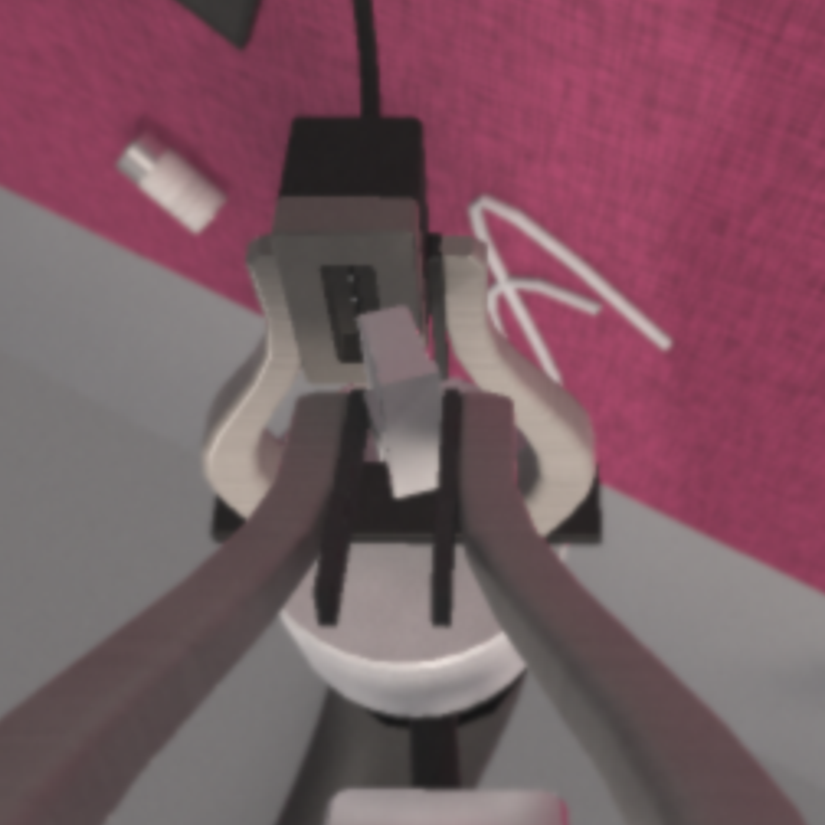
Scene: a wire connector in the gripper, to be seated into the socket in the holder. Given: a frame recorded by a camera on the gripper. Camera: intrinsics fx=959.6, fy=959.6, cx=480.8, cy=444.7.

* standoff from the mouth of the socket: 8.7 mm
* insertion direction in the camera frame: [0.01, -0.83, 0.56]
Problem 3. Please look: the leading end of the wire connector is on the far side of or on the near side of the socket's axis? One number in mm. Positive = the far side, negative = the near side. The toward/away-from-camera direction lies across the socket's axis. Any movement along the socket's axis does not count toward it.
-1.0
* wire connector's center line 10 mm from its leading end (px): x=407, y=415
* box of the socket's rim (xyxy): [318, 264, 387, 363]
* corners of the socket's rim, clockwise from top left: x=318, y=264, x=374, y=265, x=387, y=363, x=337, y=363
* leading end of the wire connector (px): x=389, y=364
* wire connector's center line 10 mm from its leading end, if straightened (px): x=384, y=425
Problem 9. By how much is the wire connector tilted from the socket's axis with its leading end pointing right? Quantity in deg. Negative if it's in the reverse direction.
-17
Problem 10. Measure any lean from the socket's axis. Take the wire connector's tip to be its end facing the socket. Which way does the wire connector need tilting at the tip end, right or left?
Right
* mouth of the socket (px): x=355, y=317
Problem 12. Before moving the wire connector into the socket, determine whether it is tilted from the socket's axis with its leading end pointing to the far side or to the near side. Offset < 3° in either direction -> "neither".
far side
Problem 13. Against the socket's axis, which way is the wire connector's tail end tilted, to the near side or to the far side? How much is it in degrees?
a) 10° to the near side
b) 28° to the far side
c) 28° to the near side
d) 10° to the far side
a
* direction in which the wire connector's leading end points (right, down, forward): [-0.30, -0.71, 0.63]
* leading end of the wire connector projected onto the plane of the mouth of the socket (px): x=393, y=316
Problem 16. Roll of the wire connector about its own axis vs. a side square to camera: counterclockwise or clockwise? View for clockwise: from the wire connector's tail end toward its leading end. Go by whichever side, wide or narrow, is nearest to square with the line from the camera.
clockwise
